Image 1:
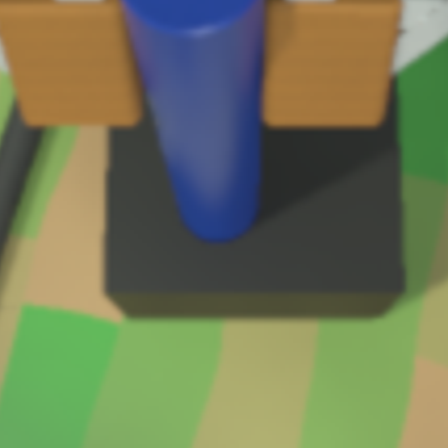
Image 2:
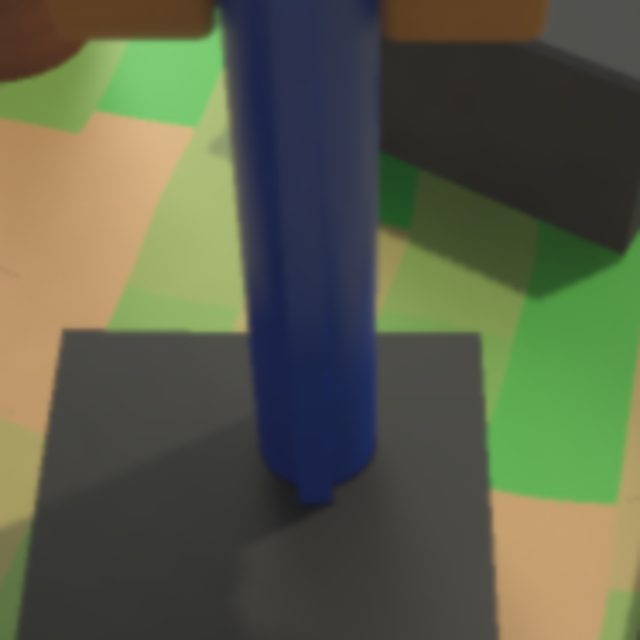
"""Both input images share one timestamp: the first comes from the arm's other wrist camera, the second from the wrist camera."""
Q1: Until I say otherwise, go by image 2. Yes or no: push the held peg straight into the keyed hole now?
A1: Yes. It's lined up and straight, so push it straight in.
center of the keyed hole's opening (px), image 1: x=218, y=203
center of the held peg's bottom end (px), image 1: x=218, y=203
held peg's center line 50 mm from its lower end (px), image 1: x=201, y=62
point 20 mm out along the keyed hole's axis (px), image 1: x=212, y=161
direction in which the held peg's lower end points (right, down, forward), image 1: [0.00, 0.28, 0.96]
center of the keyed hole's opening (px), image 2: x=317, y=439
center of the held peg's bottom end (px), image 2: x=316, y=438
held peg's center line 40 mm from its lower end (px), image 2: x=302, y=87
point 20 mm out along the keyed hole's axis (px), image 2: x=311, y=289
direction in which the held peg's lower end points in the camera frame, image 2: [0.00, 0.74, 0.67]
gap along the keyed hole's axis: 0.2 mm
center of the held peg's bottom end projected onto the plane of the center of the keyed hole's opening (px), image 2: x=316, y=439
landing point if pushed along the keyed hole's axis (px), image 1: x=218, y=203
